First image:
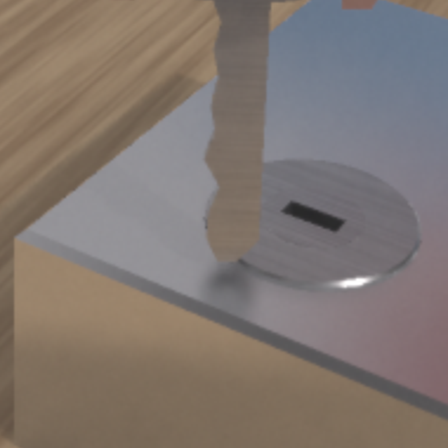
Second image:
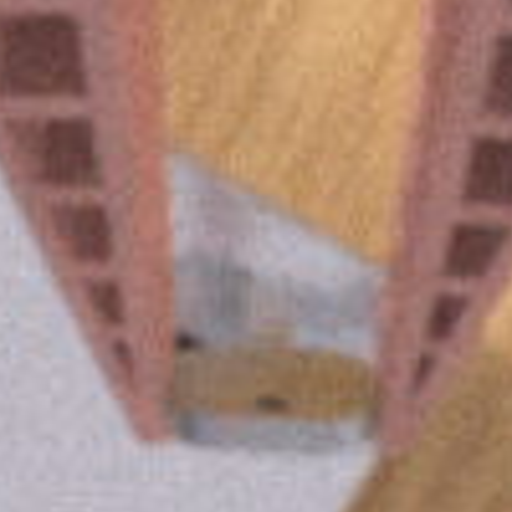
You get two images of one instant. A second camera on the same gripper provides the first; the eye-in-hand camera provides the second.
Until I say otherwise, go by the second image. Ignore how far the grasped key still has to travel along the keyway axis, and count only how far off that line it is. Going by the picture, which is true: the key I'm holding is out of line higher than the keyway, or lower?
higher
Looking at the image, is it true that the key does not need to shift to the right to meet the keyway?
Yes
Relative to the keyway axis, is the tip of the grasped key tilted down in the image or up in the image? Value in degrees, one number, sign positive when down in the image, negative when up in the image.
-11
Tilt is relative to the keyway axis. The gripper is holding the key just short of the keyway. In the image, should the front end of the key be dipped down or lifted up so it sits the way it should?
down
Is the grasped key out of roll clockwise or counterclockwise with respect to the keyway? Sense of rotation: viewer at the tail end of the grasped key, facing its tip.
counterclockwise
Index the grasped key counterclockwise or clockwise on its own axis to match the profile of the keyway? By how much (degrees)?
28° clockwise
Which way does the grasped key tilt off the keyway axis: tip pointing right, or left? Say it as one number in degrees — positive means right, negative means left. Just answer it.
-1
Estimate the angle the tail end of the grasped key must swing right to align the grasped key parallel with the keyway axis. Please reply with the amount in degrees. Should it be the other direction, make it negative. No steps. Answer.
-1
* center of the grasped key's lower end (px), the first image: (226, 256)
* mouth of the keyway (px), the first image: (313, 216)
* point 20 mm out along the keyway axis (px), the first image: (328, 82)
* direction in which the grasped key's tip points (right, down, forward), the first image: [-0.04, 0.96, 0.28]
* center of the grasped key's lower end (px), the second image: (277, 283)
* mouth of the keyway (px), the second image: (197, 352)
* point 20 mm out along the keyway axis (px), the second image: (184, 372)
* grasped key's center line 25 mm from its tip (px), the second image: (274, 340)
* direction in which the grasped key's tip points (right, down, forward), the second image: [0.03, -0.40, 0.92]
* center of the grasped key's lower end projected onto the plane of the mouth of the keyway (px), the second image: (277, 283)
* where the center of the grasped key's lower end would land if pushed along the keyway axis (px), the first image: (226, 260)
